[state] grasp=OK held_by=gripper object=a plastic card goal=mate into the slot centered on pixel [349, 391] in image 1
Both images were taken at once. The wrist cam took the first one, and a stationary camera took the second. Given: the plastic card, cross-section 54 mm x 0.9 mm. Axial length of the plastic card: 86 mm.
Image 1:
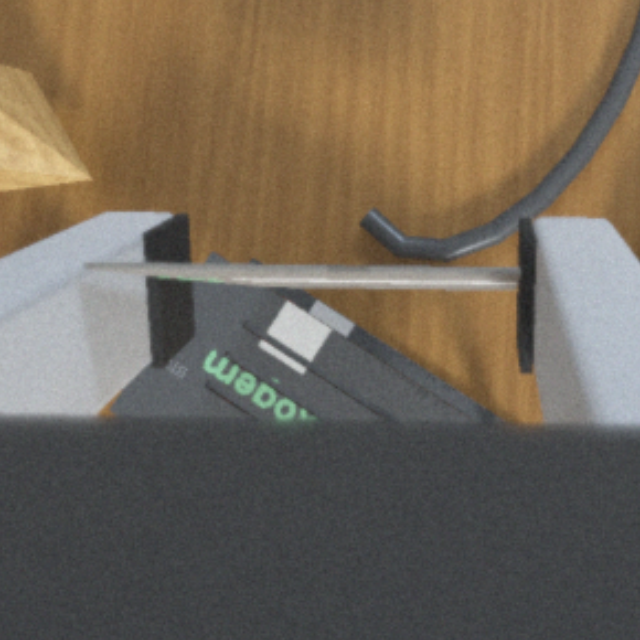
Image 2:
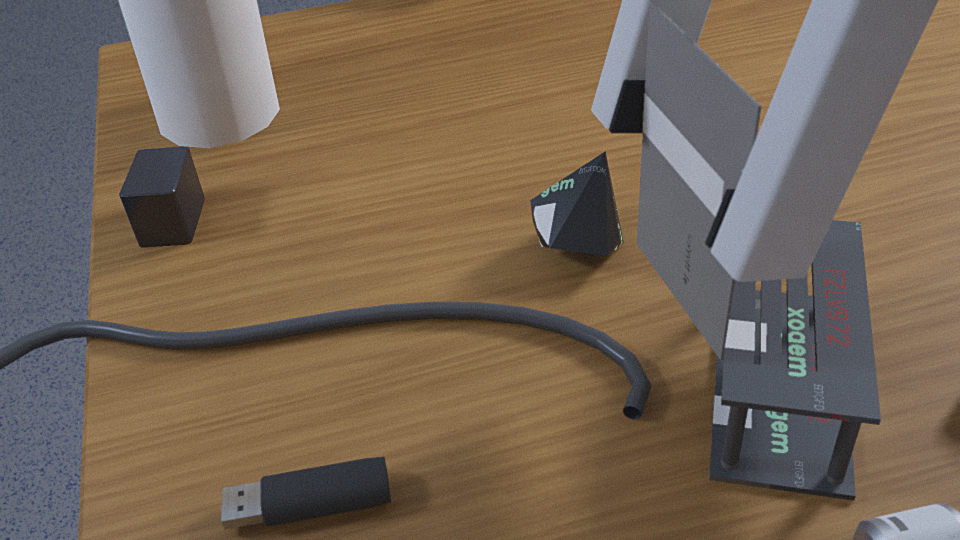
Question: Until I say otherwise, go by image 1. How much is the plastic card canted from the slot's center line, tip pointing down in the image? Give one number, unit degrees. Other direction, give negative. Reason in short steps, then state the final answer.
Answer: Tip at (390, 286)
50 mm back along its center line: (350, 278)
If it were straight, that would be at (357, 283)
The difference has a component of 5.0 px up in the image
At about 6.18 px/mm, that's 5.0 / 6.18 = 0.8 mm
Its rear end leans asin(0.8 / 50) = 1° that way, so its tip points down in the image
Answer: 1
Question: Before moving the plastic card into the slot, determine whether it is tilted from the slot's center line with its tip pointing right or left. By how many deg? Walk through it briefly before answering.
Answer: Tip at (390, 286)
50 mm back along its center line: (350, 278)
If it were straight, that would be at (357, 283)
The difference has a component of 7.0 px left
At about 6.14 px/mm, that's 7.0 / 6.14 = 1.1 mm
Its rear end leans asin(1.1 / 50) = 1° that way, so its tip points right
Answer: right, 1°
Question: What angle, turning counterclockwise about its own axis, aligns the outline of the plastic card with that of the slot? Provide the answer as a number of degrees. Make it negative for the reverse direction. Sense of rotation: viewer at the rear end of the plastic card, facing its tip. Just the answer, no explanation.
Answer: -32
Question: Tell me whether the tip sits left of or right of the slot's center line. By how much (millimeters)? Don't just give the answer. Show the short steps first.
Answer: Tip at (390, 286), slot at (349, 391)
Gap along the axis ≈ 0.8 mm
Pushed straight in, it lands at (391, 286)
Its miss has a component of 41.5 px right
Scale that way ≈ 4.58 px/mm
Offset = 41.5 / 4.58 = 9.1 mm
Answer: right, 9.1 mm
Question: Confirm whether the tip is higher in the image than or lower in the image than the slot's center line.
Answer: higher
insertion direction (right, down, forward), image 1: [0.03, 0.06, 1.00]
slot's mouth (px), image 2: (758, 298)
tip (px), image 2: (677, 298)
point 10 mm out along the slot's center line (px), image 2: (762, 274)
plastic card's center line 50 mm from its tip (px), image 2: (689, 167)
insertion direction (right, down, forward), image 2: [0.07, 0.75, 0.66]
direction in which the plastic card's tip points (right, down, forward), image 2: [0.07, 0.73, 0.68]
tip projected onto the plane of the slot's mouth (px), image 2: (676, 300)
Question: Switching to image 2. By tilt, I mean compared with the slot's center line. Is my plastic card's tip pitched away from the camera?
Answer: Yes.
